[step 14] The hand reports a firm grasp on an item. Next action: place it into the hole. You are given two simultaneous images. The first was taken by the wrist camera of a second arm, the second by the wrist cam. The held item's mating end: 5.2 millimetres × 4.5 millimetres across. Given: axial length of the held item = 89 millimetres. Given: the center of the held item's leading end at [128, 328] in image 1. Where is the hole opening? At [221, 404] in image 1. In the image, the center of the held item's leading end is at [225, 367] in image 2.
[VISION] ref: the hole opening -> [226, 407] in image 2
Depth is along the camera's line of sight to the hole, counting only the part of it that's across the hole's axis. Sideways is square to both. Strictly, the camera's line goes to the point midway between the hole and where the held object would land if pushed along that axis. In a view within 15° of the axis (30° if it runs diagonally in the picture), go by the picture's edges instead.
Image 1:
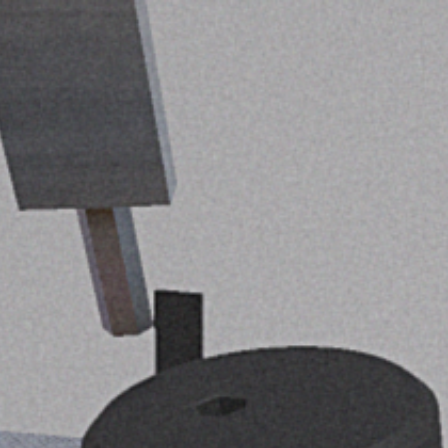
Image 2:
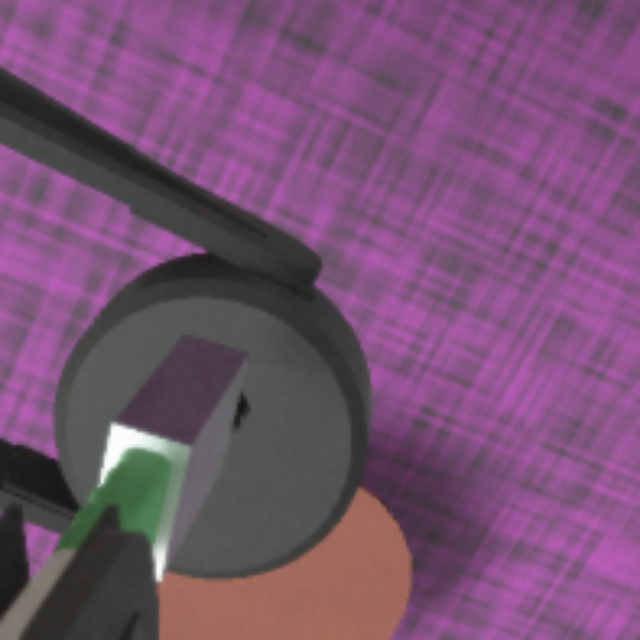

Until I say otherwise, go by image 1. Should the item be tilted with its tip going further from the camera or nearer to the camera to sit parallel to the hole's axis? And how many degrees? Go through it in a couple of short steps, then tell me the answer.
Tip at [128, 328]
20 mm back along its center line: [87, 134]
If it were straight, that would be at [82, 132]
The difference has a component of 2.4 px nearer to the camera
At about 2.03 px/mm, that's 2.4 / 2.03 = 1.2 mm
Its back end leans asin(1.2 / 20) = 3° that way, so its tip points further from the camera
Answer: 3° nearer
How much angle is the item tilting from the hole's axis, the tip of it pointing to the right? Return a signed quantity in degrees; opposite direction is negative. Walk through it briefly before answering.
Tip at [128, 328]
20 mm back along its center line: [87, 134]
If it were straight, that would be at [82, 132]
The difference has a component of 5.0 px to the right
At about 11.09 px/mm, that's 5.0 / 11.09 = 0.5 mm
Its back end leans asin(0.5 / 20) = 1° that way, so its tip points to the left
Answer: -1
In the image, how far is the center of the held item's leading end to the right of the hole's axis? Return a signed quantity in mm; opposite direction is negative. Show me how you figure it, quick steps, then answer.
Tip at [128, 328], hole at [221, 404]
Gap along the axis ≈ 10.0 mm
Pushed straight in, it lands at [148, 413]
Its miss has a component of 72.8 px to the left
Scale that way ≈ 9.45 px/mm
Offset = 72.8 / 9.45 = 7.7 mm
Answer: -7.7
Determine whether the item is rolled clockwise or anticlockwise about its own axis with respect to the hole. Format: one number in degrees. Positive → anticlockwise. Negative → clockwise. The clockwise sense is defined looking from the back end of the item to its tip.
20
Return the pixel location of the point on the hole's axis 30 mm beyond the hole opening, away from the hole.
[166, 126]
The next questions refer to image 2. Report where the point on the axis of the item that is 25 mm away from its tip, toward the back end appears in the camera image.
[183, 433]
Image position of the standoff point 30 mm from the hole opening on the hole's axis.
[194, 484]
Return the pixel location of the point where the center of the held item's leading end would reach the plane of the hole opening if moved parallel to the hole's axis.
[235, 346]
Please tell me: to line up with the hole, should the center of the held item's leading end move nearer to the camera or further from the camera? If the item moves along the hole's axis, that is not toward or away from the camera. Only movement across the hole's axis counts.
Further
